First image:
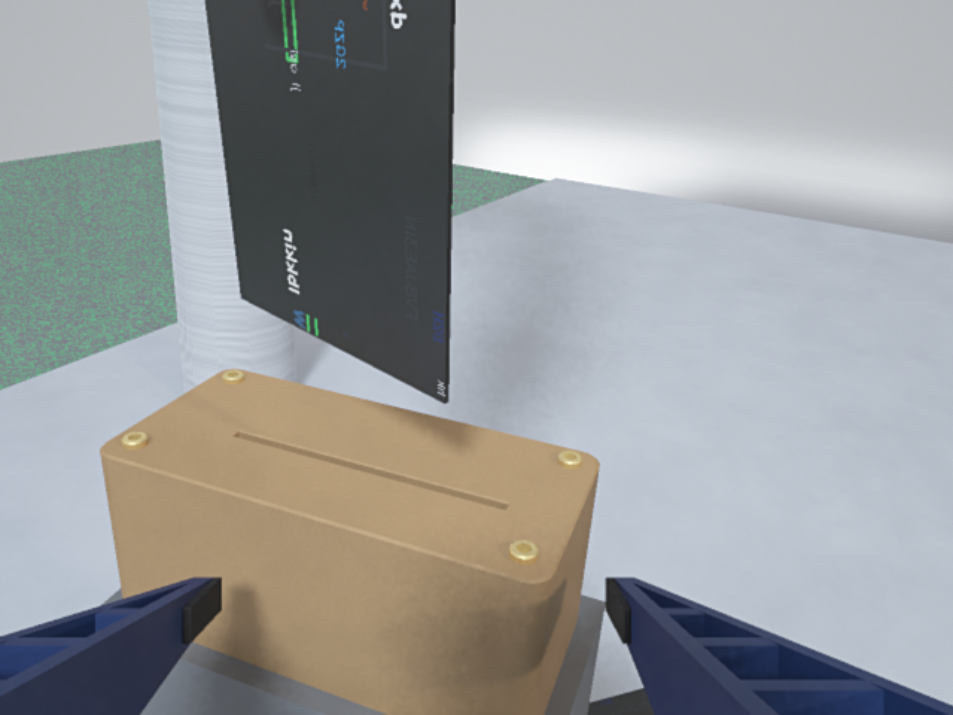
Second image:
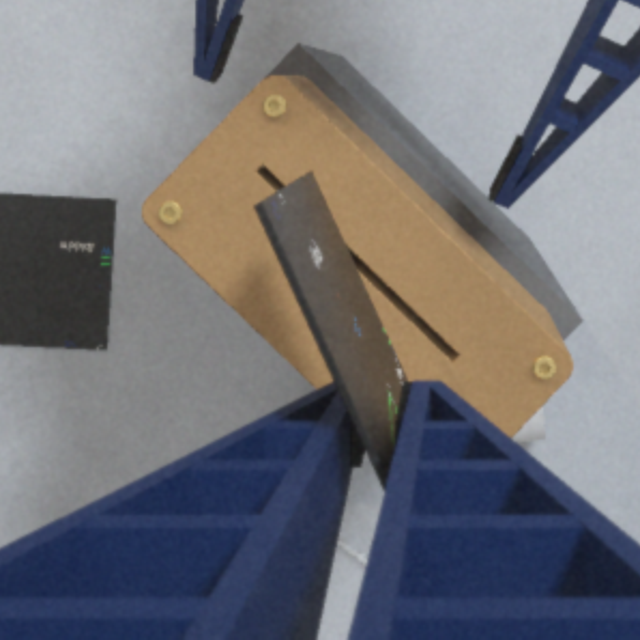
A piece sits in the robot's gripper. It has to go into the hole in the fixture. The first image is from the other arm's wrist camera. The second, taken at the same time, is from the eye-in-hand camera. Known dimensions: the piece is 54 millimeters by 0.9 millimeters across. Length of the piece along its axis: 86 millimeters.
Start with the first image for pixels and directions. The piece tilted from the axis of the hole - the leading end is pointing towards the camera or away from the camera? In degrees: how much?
3.8° away

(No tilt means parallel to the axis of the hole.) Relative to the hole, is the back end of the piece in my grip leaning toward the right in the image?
No

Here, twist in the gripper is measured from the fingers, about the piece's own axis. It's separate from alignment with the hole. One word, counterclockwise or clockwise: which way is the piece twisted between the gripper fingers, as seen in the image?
counterclockwise

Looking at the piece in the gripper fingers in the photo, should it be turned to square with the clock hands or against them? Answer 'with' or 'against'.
with

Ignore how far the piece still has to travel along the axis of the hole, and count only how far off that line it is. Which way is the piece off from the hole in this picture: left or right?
left

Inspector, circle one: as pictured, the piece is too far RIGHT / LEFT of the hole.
Left

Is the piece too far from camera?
Yes

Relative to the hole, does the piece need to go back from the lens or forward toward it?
Forward toward the lens, 2.7 mm.

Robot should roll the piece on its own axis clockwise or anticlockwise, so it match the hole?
anticlockwise

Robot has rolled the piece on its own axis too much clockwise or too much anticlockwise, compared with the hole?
clockwise
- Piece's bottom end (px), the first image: [333, 345]
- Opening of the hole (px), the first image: [363, 467]
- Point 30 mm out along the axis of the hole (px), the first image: [363, 314]
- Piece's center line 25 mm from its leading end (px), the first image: [324, 204]
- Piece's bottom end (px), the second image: [373, 309]
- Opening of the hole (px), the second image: [357, 263]
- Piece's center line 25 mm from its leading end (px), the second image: [373, 336]
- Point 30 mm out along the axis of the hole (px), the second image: [345, 295]
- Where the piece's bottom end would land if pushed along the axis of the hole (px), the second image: [379, 283]
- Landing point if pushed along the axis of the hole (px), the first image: [334, 460]
